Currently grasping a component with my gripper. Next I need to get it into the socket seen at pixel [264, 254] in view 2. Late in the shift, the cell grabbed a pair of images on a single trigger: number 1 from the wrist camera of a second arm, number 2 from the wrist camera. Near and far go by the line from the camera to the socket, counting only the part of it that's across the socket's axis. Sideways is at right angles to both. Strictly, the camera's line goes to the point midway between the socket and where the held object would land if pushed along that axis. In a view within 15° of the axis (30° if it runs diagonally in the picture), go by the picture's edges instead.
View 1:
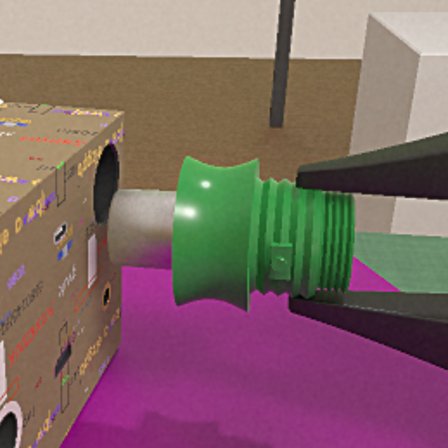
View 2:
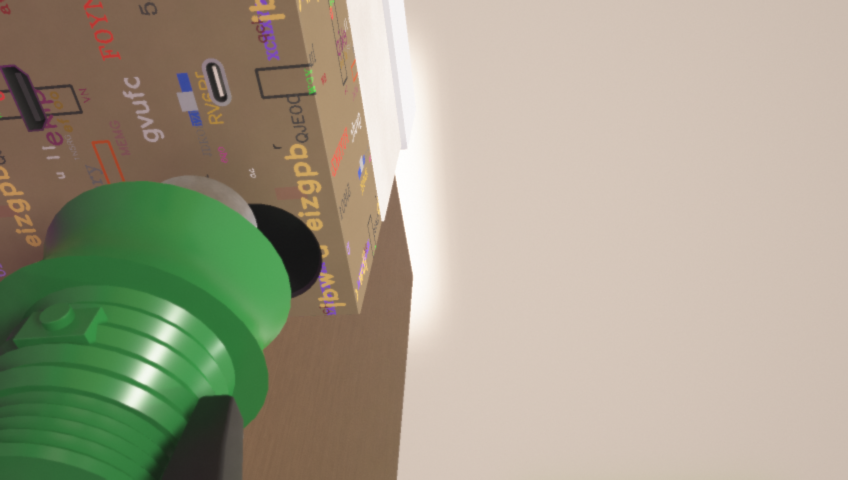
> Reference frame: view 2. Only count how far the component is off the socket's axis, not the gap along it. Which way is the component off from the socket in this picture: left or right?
left
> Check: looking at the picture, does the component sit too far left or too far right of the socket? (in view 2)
Too far left
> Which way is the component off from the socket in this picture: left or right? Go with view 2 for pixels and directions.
left
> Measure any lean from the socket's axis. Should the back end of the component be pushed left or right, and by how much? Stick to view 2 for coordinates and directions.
Left, 5°
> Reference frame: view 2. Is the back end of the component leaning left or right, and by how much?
Right, 5°
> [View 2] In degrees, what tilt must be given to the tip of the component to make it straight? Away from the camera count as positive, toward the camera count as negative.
+2°
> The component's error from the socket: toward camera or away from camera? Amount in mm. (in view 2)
Toward camera, 6.4 mm.
